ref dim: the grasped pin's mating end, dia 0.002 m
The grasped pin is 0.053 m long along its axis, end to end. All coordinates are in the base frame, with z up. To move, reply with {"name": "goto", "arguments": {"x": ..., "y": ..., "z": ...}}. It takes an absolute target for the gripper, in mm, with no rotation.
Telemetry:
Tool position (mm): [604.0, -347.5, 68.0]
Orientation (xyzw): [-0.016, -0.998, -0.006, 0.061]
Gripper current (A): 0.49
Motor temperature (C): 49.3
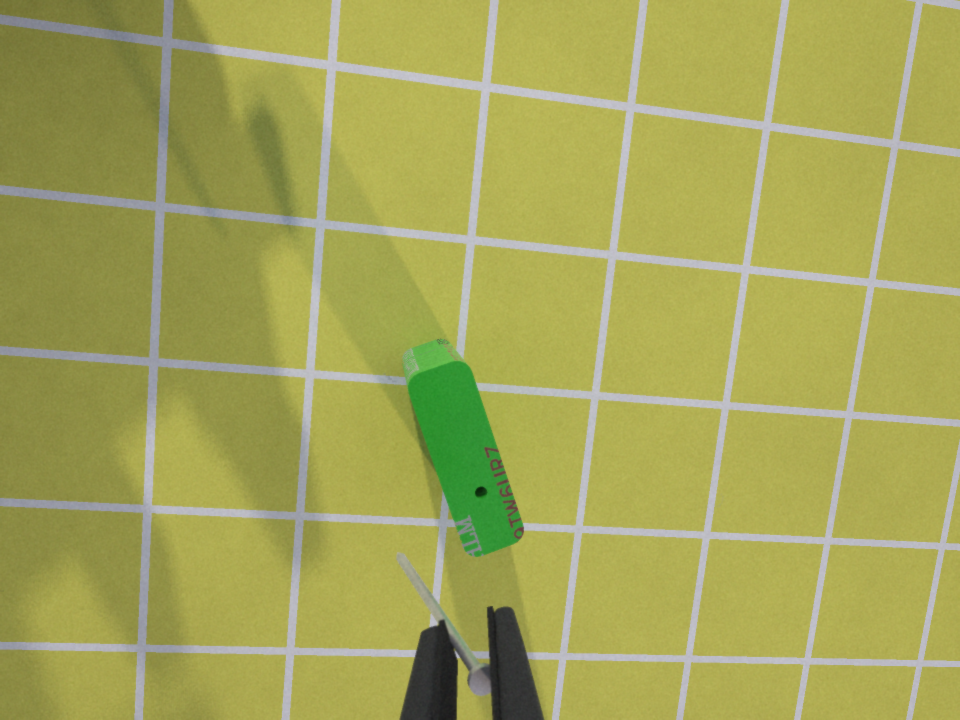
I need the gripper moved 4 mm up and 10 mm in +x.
{"name": "goto", "arguments": {"x": 614.0, "y": -347.5, "z": 72.0}}

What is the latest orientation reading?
[-0.016, -0.998, -0.006, 0.061]
